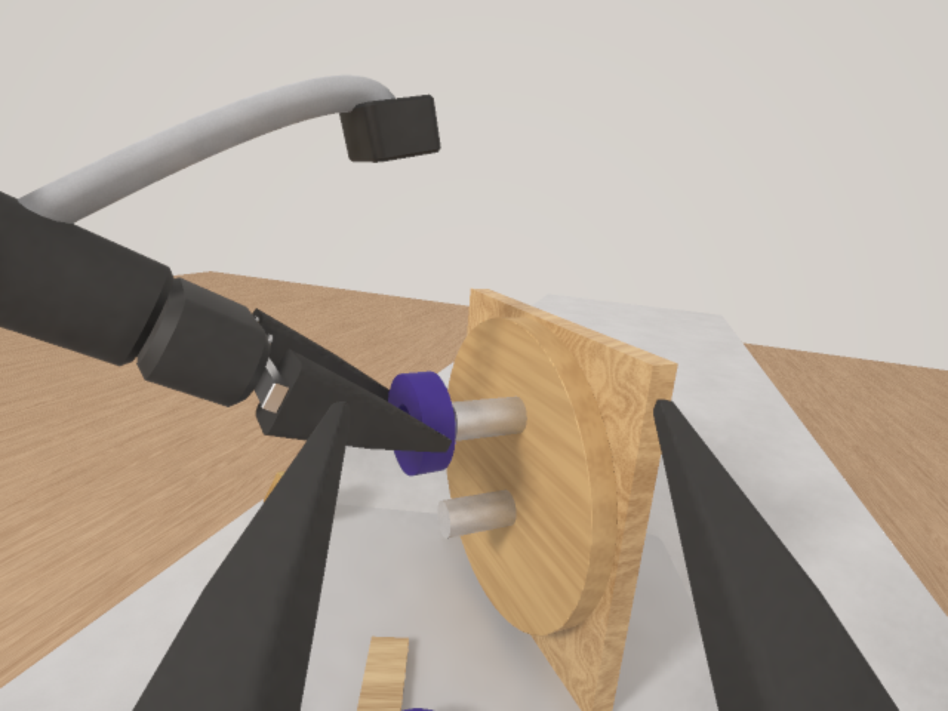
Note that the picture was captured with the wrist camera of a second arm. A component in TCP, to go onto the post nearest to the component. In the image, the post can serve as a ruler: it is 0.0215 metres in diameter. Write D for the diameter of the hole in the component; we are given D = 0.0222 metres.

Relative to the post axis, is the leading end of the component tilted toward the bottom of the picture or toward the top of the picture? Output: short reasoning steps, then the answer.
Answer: Leading end at [434, 420]
10 mm back along its center line: [417, 422]
If it were straight, that would be at [416, 422]
The difference has a component of 0.5 px toward the bottom of the picture
At about 1.87 px/mm, that's 0.5 / 1.87 = 0.3 mm
Its tail end leans asin(0.3 / 10) = 2° that way, so its leading end points toward the top of the picture
=> up

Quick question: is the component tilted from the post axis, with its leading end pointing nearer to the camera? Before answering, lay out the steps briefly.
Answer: If it were straight, the component would be seen about 71° from end-on
It's seen about 68° from end-on
Its tail end leans 71 - 68 = 3° nearer to the camera, so its leading end points further from the camera
=> no

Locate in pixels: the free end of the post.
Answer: [450, 421]

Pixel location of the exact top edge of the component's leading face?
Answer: [428, 371]

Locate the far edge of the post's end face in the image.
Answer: [443, 422]

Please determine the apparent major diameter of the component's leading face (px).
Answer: 100 px

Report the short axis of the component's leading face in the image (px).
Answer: 38 px

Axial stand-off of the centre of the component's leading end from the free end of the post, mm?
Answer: 9.2 mm

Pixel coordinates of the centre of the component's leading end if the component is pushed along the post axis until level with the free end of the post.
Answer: [449, 419]

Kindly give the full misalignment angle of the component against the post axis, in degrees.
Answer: 4°
